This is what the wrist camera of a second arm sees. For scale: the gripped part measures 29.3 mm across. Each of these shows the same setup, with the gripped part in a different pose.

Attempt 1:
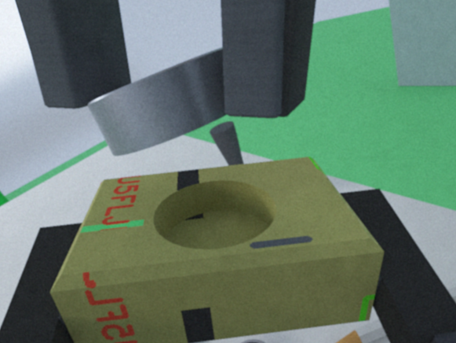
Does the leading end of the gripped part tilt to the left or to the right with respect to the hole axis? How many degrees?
right, 15°

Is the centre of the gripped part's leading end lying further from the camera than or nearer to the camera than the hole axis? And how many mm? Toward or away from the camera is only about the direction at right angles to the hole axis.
nearer, 3.5 mm

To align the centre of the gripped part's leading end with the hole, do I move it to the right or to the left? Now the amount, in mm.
right, 4.8 mm

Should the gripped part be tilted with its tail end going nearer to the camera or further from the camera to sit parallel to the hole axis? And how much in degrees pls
nearer, 11°
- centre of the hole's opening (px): (214,209)
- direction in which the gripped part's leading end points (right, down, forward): [0.36, 0.87, 0.35]

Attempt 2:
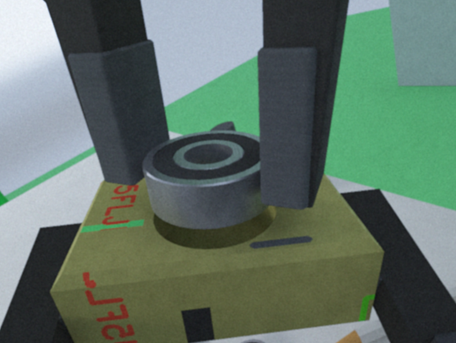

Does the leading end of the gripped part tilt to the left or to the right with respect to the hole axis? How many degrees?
0°

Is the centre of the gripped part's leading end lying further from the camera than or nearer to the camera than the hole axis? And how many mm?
0.0 mm

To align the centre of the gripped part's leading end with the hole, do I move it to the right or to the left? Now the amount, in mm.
0.0 mm

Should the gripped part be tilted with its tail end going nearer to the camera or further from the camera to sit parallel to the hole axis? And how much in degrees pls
0°
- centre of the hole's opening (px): (214,209)
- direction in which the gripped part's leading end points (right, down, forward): [0.08, 0.85, 0.52]

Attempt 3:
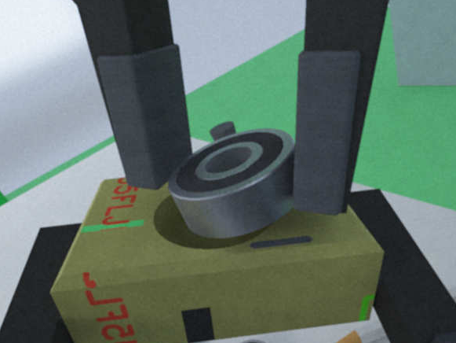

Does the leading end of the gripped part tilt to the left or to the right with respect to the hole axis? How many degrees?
right, 16°

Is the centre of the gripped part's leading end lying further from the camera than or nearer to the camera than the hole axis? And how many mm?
nearer, 1.6 mm

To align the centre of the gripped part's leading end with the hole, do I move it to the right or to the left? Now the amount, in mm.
left, 7.0 mm

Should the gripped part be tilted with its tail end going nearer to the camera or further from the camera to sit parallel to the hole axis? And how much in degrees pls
nearer, 1°
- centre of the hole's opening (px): (214,209)
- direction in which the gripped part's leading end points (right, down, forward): [0.35, 0.80, 0.49]

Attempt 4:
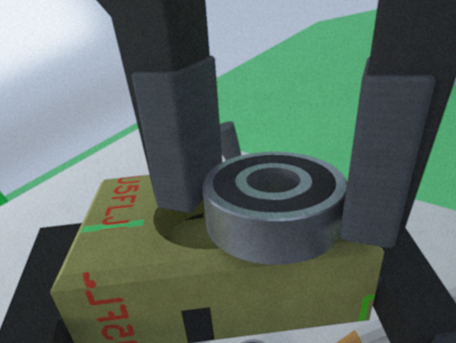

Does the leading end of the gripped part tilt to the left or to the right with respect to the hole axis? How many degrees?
left, 1°

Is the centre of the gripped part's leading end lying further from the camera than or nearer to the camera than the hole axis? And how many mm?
nearer, 8.0 mm

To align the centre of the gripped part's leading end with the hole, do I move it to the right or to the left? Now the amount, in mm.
left, 13.3 mm

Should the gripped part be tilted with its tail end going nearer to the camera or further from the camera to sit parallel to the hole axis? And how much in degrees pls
0°
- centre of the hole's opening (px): (214,209)
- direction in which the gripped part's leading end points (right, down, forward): [0.06, 0.85, 0.52]

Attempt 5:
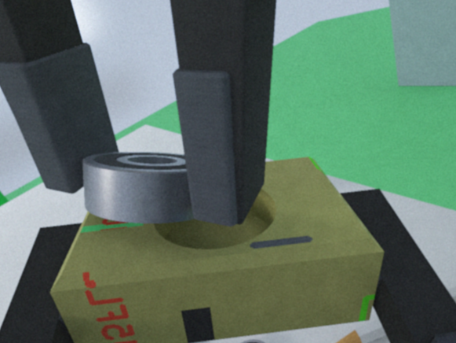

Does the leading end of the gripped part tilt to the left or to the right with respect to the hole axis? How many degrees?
left, 11°

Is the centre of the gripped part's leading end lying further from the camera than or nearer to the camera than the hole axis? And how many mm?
nearer, 0.2 mm

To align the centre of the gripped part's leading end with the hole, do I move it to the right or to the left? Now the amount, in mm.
right, 14.3 mm

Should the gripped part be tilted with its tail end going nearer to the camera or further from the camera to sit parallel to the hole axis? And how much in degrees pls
nearer, 15°
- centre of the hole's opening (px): (214,209)
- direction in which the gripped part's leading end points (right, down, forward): [-0.06, 0.96, 0.26]

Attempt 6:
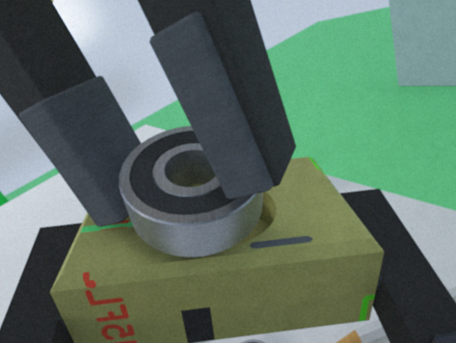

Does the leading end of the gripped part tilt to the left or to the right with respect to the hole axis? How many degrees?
0°

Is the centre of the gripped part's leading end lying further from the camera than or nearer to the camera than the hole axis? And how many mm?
nearer, 5.0 mm

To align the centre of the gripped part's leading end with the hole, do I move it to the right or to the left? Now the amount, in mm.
right, 3.9 mm

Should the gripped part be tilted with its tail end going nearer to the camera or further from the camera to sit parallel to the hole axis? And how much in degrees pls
further, 16°
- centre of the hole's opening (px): (214,209)
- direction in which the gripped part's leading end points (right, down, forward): [0.04, 0.67, 0.74]
